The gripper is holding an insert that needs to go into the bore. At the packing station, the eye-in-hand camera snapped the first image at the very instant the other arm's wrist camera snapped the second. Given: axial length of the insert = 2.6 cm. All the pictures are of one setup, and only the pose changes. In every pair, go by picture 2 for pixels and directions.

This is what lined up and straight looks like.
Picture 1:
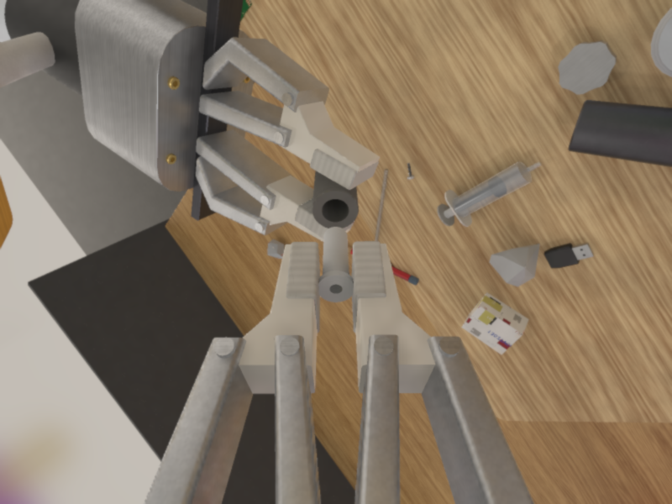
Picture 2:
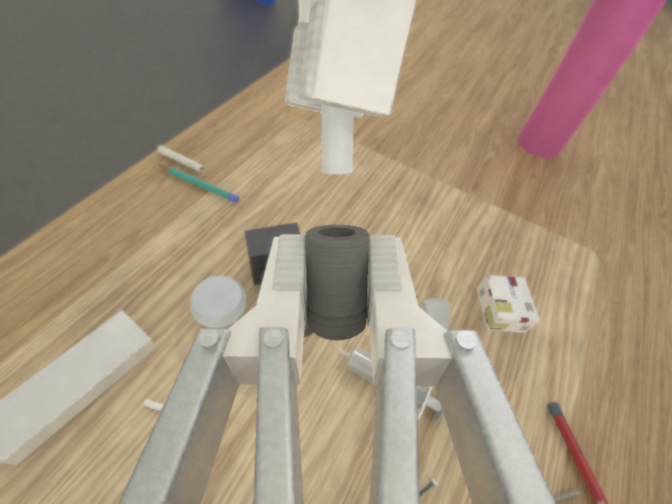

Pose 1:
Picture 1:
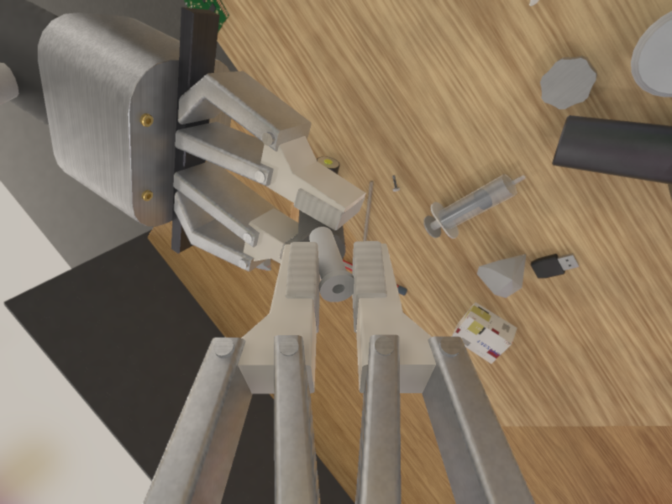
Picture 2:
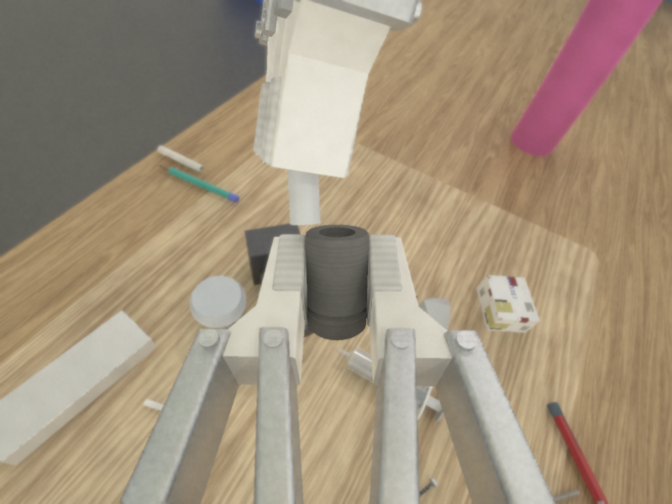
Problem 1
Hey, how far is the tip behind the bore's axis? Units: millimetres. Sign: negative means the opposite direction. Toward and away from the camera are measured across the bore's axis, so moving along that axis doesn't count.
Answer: -2
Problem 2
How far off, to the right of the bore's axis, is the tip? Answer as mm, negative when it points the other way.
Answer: -9
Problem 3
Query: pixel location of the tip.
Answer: (305,223)
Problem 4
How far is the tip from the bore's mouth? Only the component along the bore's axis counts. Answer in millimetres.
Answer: 3 mm

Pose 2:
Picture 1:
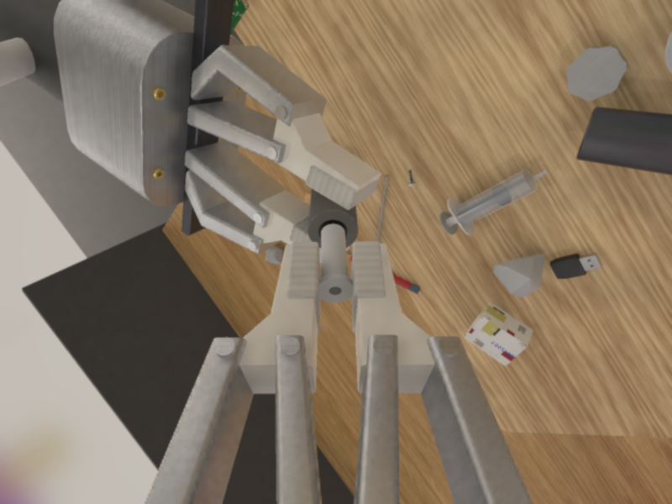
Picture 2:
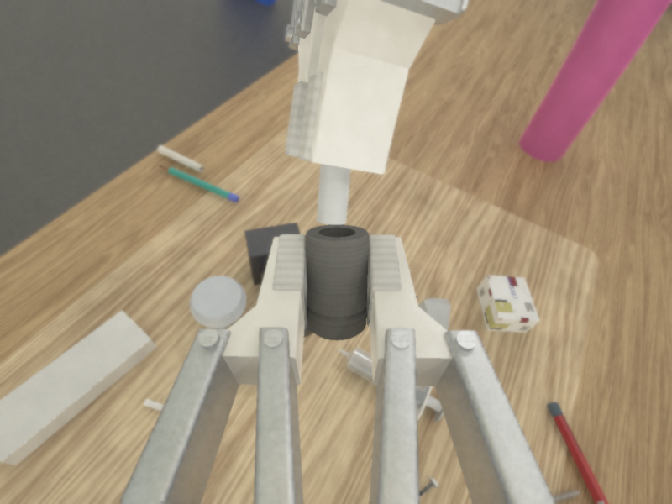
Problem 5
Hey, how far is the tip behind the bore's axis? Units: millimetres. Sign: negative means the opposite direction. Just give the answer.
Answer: 0
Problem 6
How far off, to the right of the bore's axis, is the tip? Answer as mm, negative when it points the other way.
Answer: -2
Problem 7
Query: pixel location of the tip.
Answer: (331,221)
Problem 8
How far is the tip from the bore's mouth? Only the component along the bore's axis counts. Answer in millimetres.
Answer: 3 mm

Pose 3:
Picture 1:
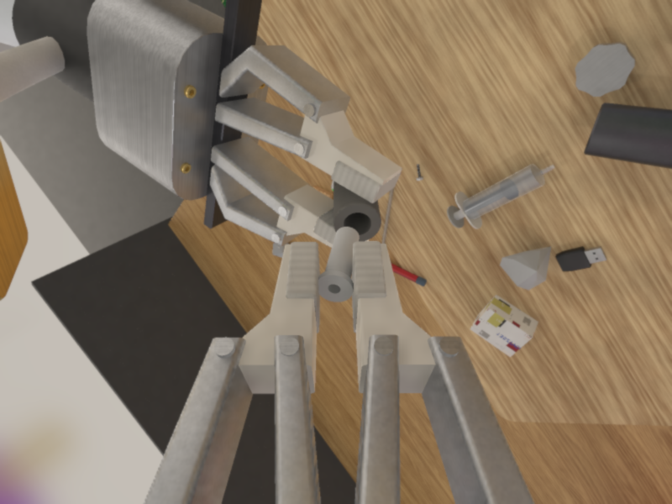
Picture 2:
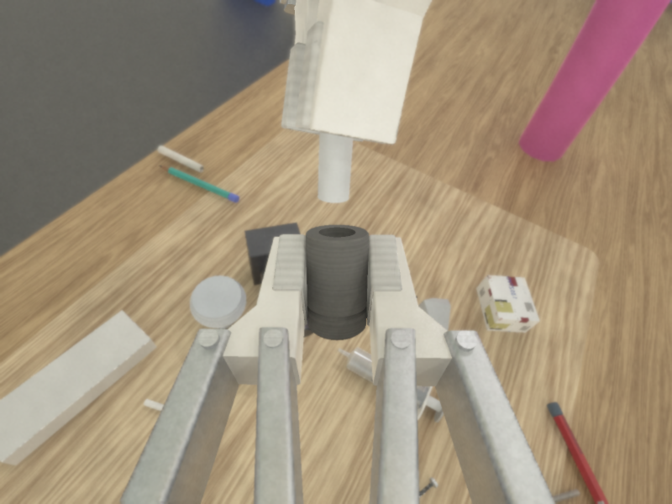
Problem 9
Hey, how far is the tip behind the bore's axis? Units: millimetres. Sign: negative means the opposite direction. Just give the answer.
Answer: -5
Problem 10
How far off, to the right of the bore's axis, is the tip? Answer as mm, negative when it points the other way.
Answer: -1
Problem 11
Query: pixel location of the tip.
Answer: (333,197)
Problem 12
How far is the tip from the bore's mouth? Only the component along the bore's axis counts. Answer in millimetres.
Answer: 11 mm
